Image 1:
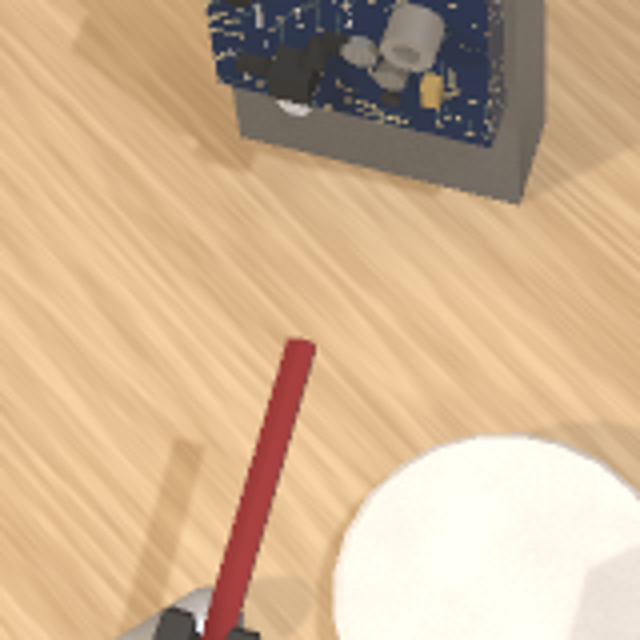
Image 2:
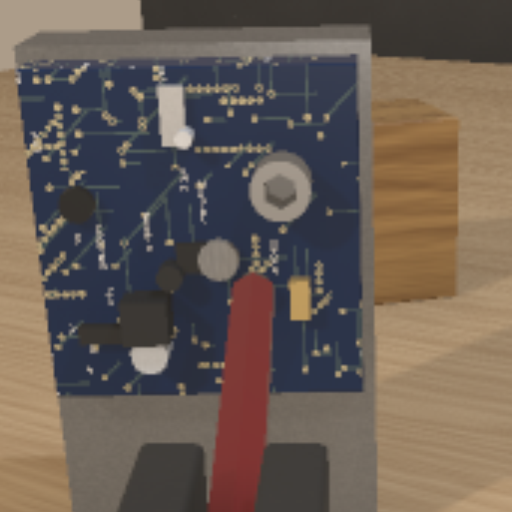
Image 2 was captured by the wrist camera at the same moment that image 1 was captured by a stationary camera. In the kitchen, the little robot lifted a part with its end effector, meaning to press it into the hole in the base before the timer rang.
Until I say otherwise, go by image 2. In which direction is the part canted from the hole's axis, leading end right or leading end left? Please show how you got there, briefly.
Leading end at [253, 292]
50 mm back along its center line: [238, 491]
If it were straight, that would be at [218, 440]
The difference has a component of 16.7 px right
At about 9.83 px/mm, that's 16.7 / 9.83 = 1.7 mm
Its back end leans asin(1.7 / 50) = 2° that way, so its leading end points left
Answer: left

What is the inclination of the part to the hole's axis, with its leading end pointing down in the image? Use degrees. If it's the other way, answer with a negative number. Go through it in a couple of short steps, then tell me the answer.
Leading end at [253, 292]
50 mm back along its center line: [238, 491]
If it were straight, that would be at [218, 440]
The difference has a component of 52.3 px down in the image
At about 8.95 px/mm, that's 52.3 / 8.95 = 5.8 mm
Its back end leans asin(5.8 / 50) = 7° that way, so its leading end points up in the image
Answer: -7

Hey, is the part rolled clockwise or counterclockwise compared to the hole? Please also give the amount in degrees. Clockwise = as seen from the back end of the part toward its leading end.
clockwise, 1 degree
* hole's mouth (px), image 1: [406, 54]
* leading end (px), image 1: [302, 342]
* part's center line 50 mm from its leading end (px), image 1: [225, 608]
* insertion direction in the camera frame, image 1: [0.32, -0.74, 0.60]
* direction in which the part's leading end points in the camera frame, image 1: [0.28, -0.81, 0.51]
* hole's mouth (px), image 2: [280, 191]
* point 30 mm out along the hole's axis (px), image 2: [270, 235]
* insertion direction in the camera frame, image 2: [0.00, -0.44, 0.90]
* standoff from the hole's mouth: 66.9 mm
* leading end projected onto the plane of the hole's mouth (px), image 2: [279, 181]
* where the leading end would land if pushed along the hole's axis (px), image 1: [406, 49]
